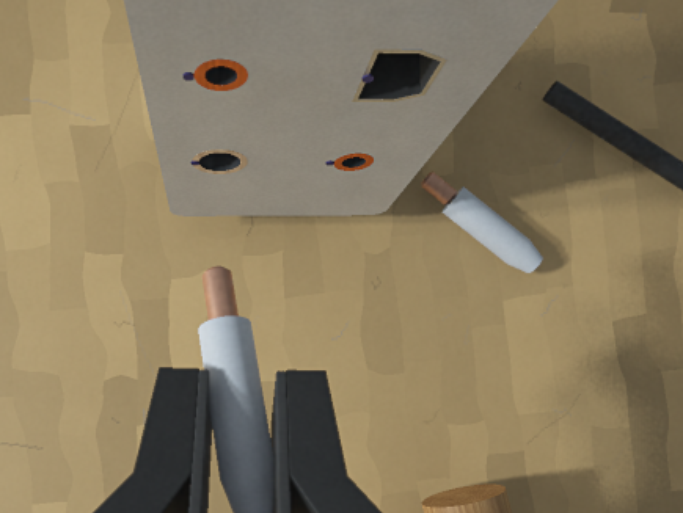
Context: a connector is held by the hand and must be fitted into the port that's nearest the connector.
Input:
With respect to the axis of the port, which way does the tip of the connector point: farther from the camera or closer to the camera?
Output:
farther
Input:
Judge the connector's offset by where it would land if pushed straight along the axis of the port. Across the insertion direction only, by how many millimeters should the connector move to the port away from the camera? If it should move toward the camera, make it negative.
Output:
-6.0 mm
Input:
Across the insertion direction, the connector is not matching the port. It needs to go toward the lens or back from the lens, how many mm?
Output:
Toward the lens, 6.0 mm.
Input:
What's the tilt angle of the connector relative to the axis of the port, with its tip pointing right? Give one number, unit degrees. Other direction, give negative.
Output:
-7
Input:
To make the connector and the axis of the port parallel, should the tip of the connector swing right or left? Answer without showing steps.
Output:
right
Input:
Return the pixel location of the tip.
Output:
(216, 271)
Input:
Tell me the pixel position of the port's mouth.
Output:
(221, 75)
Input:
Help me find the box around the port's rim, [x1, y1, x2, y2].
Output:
[204, 65, 237, 85]
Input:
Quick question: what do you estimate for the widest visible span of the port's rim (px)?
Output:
33 px
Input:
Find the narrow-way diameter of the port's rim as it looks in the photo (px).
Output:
19 px
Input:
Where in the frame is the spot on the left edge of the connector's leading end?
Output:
(205, 272)
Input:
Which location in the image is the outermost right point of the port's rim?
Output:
(237, 75)
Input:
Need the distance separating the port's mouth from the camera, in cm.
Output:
11.6 cm
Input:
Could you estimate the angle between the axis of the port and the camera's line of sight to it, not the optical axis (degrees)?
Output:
59°
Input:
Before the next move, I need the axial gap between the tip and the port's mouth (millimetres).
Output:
32.9 mm
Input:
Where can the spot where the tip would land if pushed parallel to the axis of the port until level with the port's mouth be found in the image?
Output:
(211, 94)
